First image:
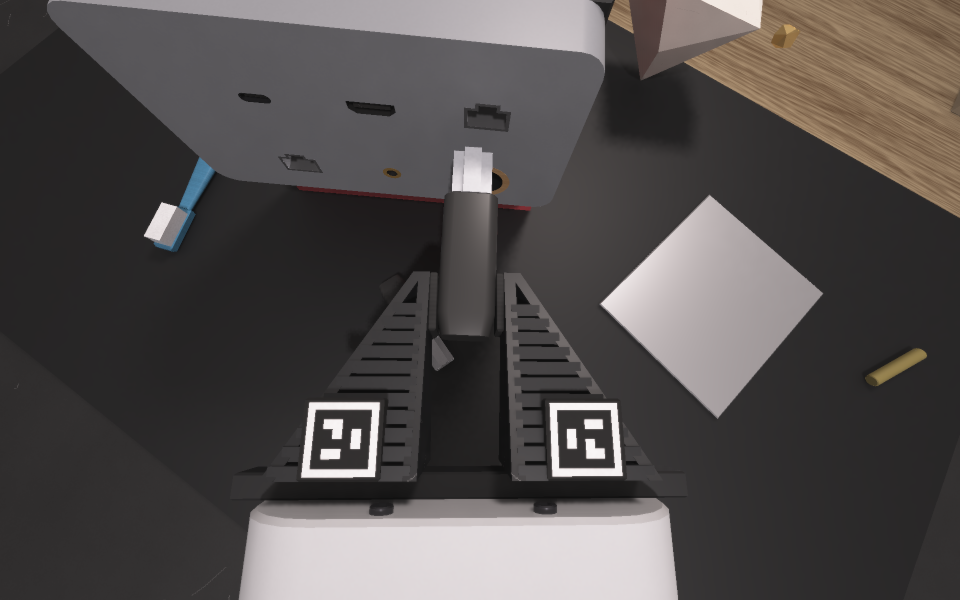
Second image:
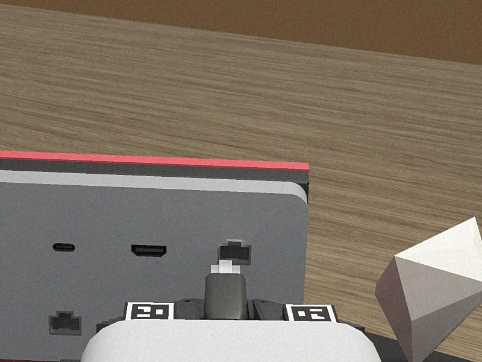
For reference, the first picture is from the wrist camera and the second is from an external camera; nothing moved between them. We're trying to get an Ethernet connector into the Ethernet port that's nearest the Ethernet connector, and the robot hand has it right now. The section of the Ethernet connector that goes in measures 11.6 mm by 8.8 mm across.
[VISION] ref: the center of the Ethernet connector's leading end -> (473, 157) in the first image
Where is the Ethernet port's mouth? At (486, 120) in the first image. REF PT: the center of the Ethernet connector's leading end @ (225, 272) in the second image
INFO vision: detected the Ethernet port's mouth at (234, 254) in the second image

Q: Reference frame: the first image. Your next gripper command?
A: Tilt the Ethernet connector's back end 2° to the left, pivoting on its tip. Shift the Ethernet connector 3 mm to the right and 4 mm nearer to the camera. Then slide it straight in.
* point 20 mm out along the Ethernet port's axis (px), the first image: (481, 178)
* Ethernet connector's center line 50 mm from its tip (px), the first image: (465, 315)
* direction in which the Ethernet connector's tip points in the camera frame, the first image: [0.03, -0.97, 0.26]
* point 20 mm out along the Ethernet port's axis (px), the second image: (232, 272)
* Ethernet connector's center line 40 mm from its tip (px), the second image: (225, 312)
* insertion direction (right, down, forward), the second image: [0.03, -0.29, 0.96]
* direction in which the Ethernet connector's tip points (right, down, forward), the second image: [-0.01, -0.28, 0.96]
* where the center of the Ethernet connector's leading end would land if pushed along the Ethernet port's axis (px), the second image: (226, 262)
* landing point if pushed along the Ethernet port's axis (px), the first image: (476, 127)
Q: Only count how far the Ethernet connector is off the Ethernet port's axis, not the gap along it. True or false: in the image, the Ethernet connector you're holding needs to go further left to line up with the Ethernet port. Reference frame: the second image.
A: False
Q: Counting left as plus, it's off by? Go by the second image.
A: 3 mm
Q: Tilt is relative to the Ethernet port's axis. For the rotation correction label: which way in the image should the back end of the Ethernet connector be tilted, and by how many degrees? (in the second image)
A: Left, 2°
